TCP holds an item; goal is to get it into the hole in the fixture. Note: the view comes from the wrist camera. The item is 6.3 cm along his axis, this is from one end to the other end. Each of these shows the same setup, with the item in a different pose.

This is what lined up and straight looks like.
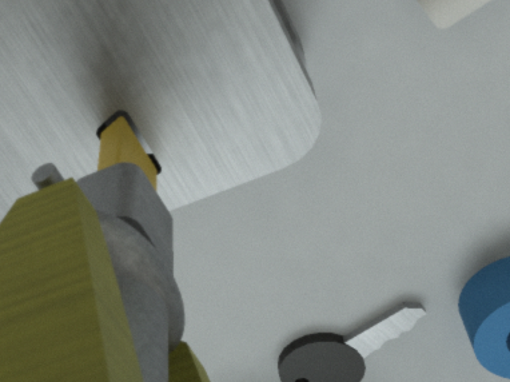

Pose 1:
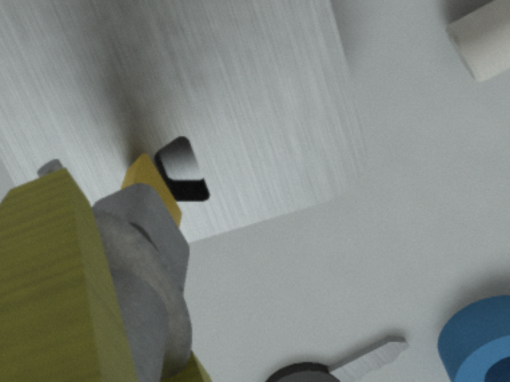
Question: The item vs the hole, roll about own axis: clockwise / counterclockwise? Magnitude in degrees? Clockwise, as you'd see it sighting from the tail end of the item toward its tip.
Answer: Counterclockwise, 11°

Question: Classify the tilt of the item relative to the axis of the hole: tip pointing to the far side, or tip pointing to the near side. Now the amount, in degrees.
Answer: Far side, 12°
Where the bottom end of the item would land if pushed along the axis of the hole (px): (151, 182)
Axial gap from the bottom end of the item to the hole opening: 1.8 mm

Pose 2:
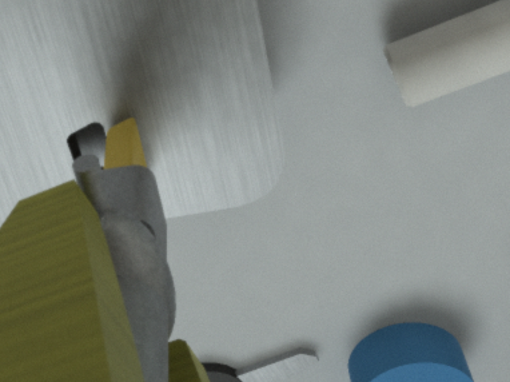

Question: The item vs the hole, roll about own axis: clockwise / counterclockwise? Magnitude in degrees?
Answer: Clockwise, 2°

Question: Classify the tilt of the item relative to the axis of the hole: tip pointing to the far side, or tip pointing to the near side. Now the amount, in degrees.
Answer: 0°
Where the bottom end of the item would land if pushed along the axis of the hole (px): (127, 147)
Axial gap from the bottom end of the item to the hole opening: 0.6 mm

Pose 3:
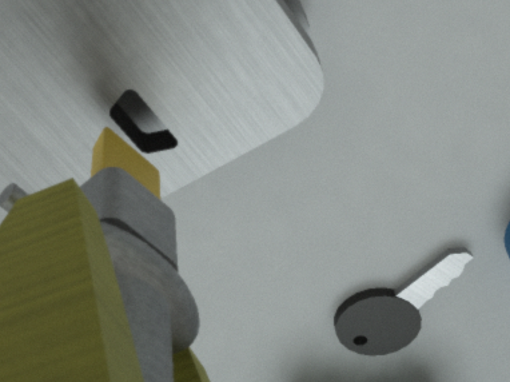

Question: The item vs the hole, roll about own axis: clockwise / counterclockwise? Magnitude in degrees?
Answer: Counterclockwise, 9°

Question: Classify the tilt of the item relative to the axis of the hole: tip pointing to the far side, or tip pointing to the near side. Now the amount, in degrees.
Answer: Far side, 3°
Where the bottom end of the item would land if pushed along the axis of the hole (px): (124, 132)
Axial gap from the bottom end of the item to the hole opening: 8.1 mm
